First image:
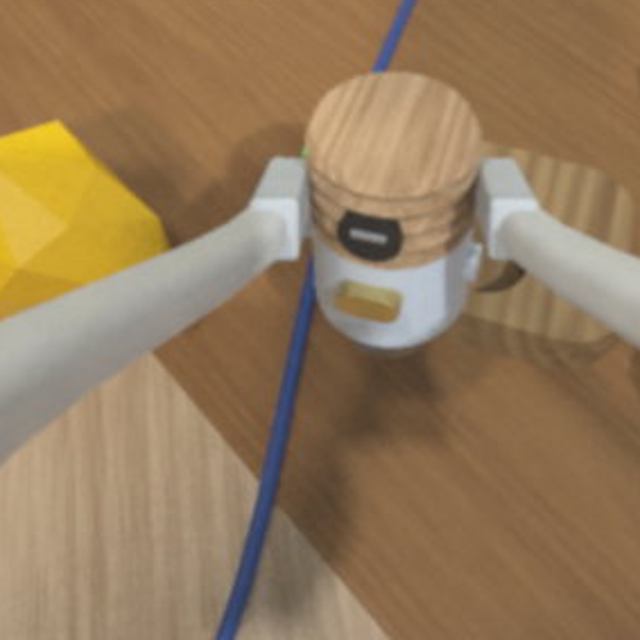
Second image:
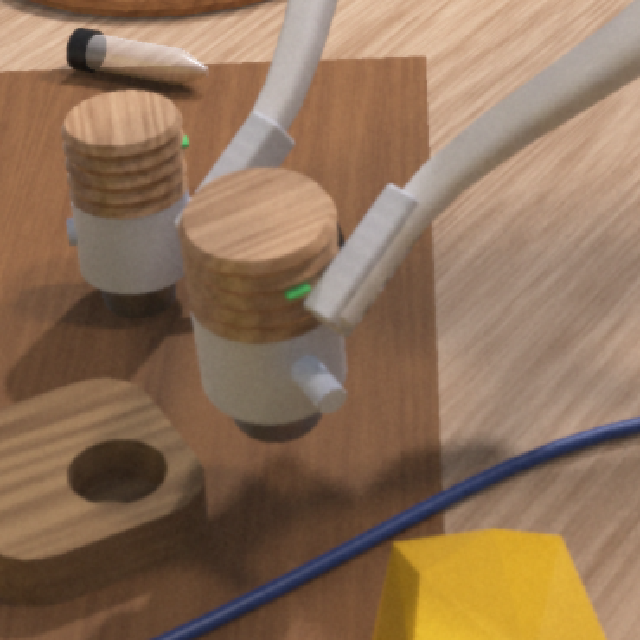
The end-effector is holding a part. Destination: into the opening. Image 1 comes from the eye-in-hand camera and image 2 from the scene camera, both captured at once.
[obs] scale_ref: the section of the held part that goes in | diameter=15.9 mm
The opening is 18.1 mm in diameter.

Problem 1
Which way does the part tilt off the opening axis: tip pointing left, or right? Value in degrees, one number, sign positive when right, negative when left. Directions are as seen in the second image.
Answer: 3
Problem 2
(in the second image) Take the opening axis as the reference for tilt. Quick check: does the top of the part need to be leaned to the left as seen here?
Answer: No.
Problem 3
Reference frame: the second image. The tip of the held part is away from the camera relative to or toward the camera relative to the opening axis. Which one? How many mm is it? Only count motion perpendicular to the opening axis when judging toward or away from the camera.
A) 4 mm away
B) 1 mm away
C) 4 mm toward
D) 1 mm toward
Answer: D
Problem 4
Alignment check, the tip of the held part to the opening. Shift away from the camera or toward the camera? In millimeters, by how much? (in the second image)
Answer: Away, 1 mm
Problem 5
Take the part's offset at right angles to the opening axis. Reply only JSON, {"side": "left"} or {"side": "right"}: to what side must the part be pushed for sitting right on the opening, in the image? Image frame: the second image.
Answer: {"side": "left"}
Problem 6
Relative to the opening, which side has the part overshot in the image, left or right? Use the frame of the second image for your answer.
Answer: Right
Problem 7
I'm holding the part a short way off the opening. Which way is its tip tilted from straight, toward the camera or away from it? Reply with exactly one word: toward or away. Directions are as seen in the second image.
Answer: away
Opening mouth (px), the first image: (483, 252)
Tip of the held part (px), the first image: (391, 319)
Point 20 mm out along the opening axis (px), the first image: (499, 189)
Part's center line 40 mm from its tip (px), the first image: (393, 147)
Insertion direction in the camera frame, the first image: [-0.07, 0.67, 0.74]
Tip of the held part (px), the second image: (277, 411)
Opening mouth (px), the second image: (117, 471)
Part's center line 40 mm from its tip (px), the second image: (258, 235)
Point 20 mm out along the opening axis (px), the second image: (105, 383)
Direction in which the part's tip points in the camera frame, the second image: [0.17, 0.72, 0.67]
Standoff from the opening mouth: 12 mm
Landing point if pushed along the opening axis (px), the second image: (280, 462)
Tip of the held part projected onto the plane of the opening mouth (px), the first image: (386, 352)
